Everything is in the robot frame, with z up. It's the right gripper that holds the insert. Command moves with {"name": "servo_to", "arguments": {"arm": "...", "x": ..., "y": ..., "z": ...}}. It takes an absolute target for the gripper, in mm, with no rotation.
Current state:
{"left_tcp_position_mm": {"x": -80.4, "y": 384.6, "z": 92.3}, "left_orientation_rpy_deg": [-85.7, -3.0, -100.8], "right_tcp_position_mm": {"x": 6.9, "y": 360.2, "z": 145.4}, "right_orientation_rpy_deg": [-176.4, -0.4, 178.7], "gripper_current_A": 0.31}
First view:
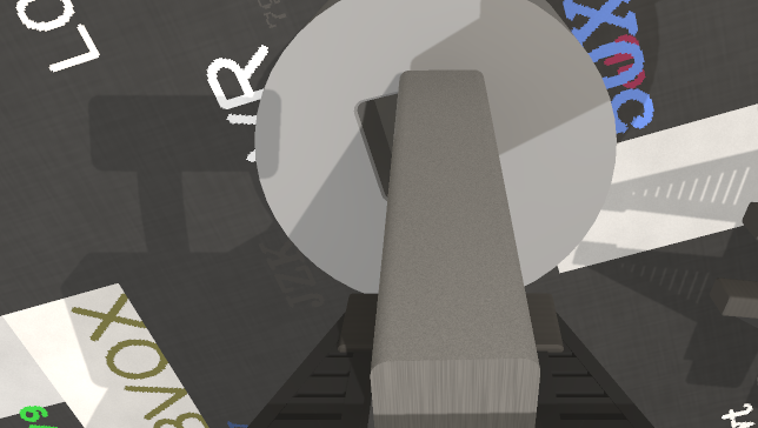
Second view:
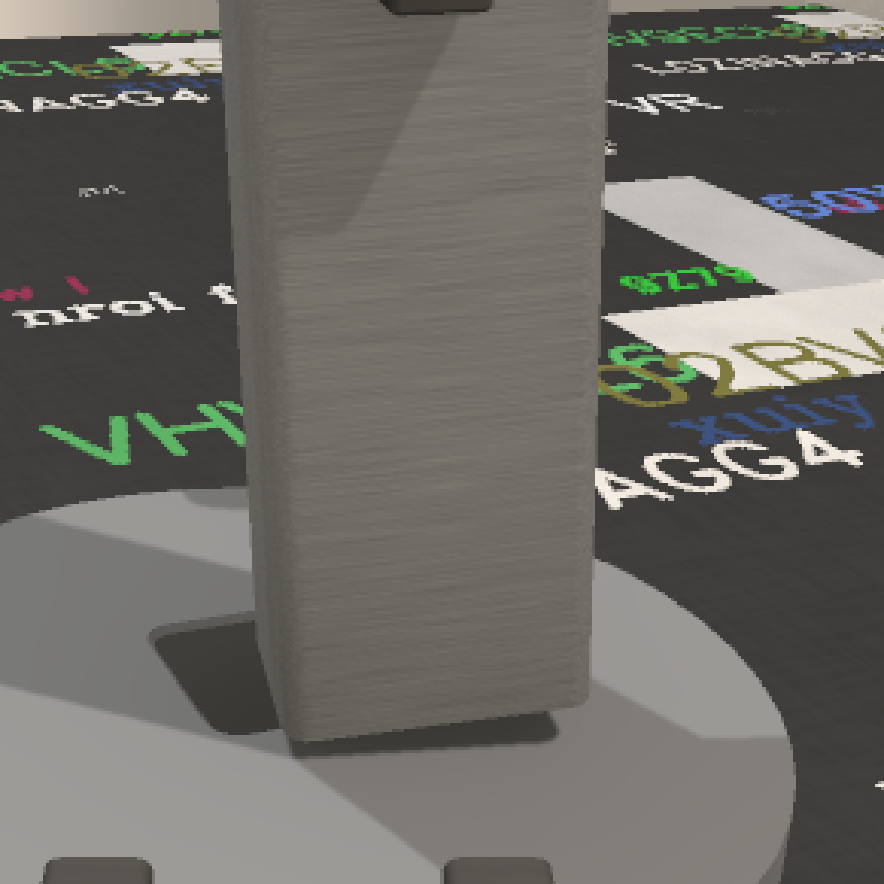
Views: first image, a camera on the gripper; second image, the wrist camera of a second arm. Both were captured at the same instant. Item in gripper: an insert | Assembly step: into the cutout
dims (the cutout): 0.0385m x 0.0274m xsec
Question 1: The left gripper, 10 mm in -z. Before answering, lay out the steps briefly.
Now at {"x": -80.4, "y": 384.6, "z": 92.3}
Move by {"x": 0.0, "y": 0.0, "z": -10.0}
x: -80.4 + 0.0 = -80.4
y: 384.6 + 0.0 = 384.6
z: 92.3 - 10.0 = 82.3
=> {"name": "servo_to", "arguments": {"arm": "left", "x": -80.4, "y": 384.6, "z": 82.3}}

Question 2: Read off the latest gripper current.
0.31 A
